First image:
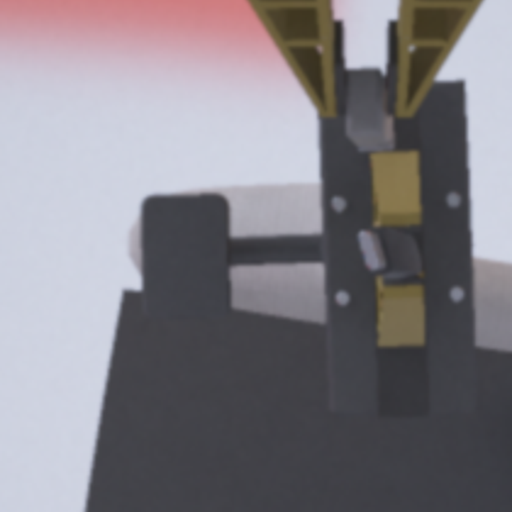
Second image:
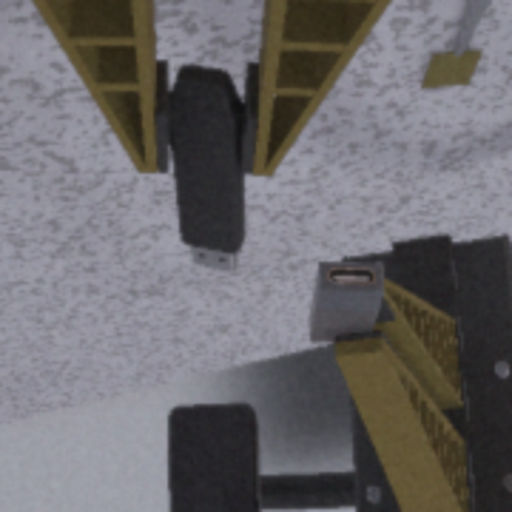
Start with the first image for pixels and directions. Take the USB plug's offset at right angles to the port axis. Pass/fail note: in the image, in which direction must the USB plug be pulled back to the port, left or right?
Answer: Right
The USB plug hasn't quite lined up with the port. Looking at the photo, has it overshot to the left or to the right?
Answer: It has overshot to the left.
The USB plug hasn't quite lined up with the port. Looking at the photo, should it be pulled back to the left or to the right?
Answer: It should be pulled back to the right.
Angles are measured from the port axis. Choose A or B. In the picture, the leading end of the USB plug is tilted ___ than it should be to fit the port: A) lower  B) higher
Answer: B
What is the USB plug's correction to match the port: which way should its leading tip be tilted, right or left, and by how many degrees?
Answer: Right, 9 degrees
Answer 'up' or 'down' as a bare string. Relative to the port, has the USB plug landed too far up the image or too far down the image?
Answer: down
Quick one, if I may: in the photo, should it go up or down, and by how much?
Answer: Up, 26 mm
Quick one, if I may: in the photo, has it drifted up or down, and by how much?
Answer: Down, 26 mm
